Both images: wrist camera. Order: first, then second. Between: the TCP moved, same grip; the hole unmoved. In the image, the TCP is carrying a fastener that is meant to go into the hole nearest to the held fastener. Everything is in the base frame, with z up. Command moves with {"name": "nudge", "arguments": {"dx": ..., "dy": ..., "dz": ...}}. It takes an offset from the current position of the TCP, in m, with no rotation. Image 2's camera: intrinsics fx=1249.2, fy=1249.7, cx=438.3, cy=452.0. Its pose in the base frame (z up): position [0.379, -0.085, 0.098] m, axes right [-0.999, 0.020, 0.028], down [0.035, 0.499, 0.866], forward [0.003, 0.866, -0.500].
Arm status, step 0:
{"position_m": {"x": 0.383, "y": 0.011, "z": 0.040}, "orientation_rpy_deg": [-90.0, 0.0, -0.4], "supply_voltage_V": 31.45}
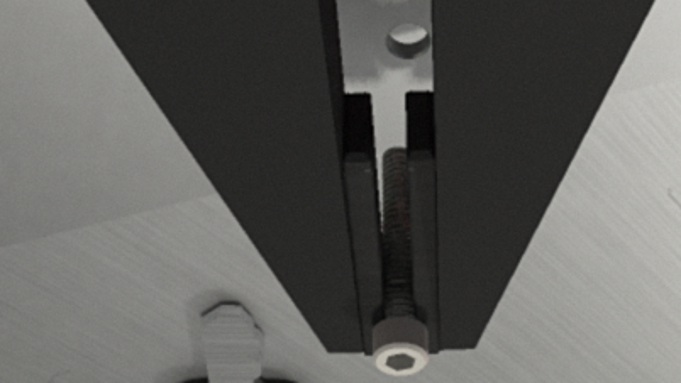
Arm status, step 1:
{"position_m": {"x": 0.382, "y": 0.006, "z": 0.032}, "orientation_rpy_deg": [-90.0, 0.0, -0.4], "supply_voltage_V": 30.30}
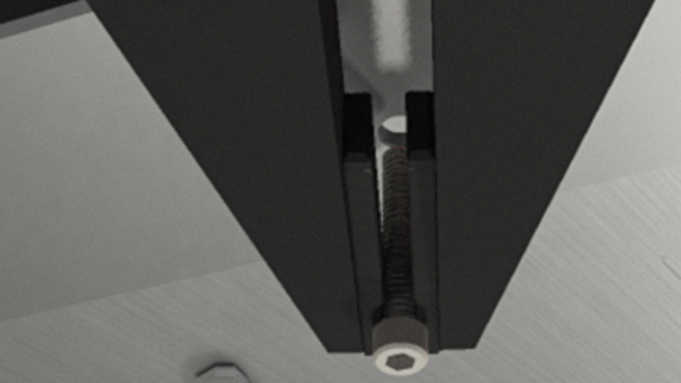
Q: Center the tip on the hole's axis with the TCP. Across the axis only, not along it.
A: {"name": "nudge", "arguments": {"dx": 0.000, "dy": 0.000, "dz": 0.000}}
